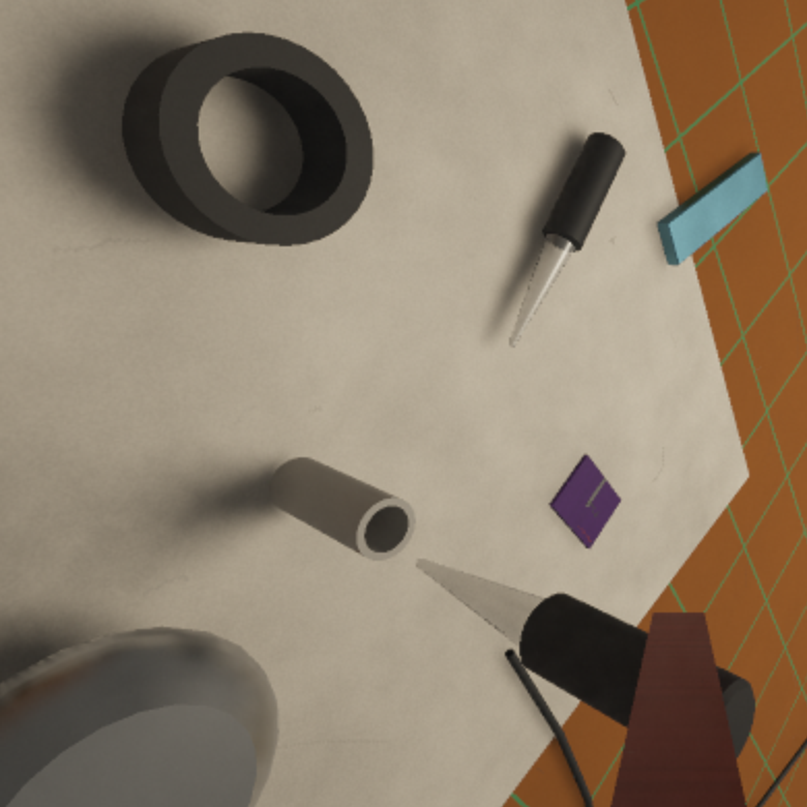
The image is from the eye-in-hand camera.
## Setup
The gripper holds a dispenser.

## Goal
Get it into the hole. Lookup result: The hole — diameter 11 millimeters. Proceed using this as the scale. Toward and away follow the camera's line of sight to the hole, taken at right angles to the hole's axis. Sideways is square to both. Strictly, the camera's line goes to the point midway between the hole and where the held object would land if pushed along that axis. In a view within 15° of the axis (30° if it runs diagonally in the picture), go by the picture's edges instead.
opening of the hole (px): (387, 529)
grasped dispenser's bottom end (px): (419, 562)
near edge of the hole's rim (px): (369, 520)
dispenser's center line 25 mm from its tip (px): (495, 602)
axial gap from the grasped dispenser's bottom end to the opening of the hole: 16 mm
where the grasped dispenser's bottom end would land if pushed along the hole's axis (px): (380, 541)
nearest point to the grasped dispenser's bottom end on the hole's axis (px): (427, 549)

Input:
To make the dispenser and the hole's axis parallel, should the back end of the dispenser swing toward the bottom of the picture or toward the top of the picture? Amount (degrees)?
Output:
0 degrees

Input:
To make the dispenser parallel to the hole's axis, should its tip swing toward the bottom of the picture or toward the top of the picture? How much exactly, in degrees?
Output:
0 degrees

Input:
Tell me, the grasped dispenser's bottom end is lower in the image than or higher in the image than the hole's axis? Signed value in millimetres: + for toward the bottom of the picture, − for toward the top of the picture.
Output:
3

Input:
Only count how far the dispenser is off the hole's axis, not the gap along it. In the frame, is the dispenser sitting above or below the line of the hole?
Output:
Below
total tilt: 0 degrees
